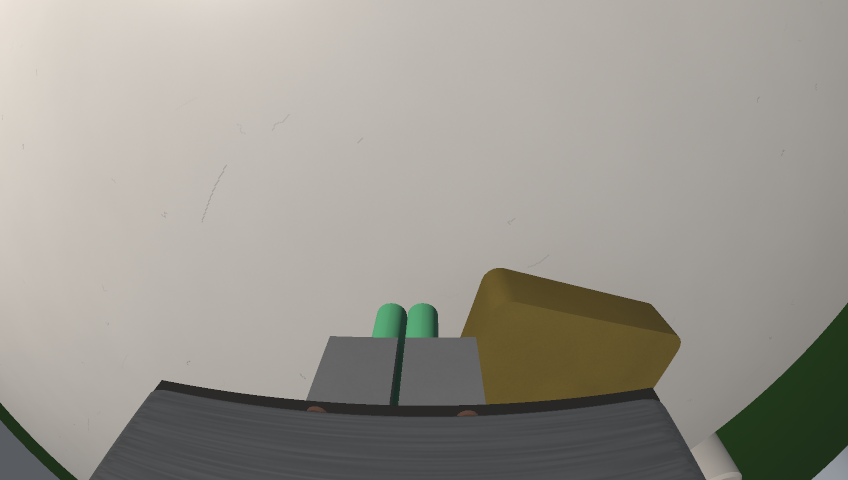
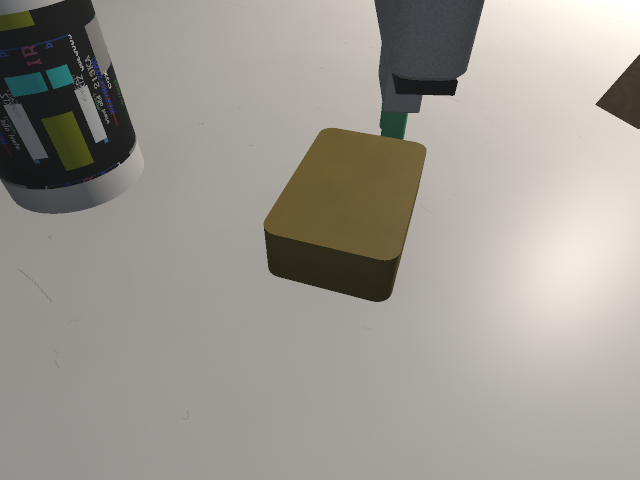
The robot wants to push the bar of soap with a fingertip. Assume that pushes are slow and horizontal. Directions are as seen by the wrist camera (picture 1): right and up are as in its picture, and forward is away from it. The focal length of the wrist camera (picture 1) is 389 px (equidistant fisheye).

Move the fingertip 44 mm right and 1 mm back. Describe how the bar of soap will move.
It slides, and turns clockwise by about 20° (seen from above).

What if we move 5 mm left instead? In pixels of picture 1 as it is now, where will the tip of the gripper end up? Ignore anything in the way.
(394, 317)
